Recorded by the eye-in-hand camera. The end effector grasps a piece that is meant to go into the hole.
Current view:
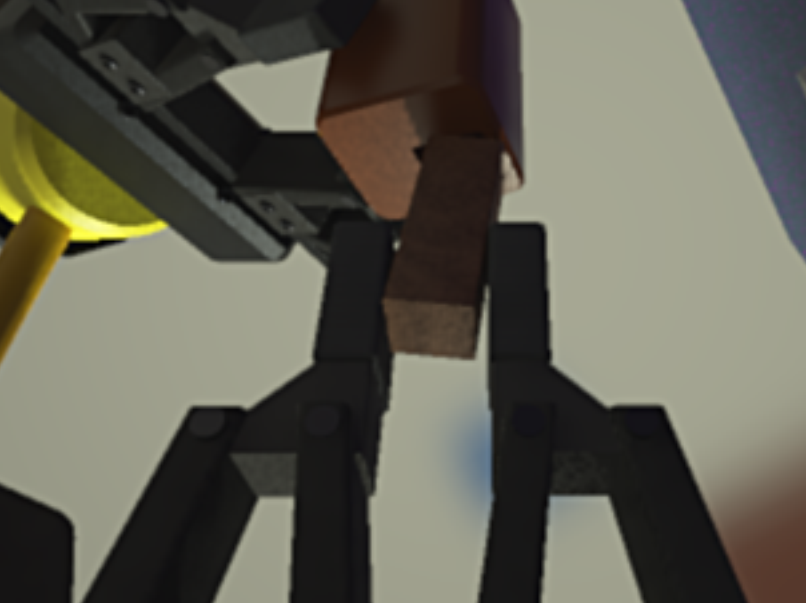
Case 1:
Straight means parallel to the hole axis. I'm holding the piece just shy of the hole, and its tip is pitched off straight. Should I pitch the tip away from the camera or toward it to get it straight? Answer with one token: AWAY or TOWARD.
TOWARD
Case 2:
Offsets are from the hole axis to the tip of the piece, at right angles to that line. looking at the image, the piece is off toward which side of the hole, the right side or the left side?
the right side
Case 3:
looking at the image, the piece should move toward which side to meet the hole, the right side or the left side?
the left side
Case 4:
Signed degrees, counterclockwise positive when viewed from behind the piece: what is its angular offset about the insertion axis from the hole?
-18.7
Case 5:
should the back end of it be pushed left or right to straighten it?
right
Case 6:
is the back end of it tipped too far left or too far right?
left
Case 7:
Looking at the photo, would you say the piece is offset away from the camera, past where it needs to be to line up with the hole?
No
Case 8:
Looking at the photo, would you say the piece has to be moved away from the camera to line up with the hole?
Yes
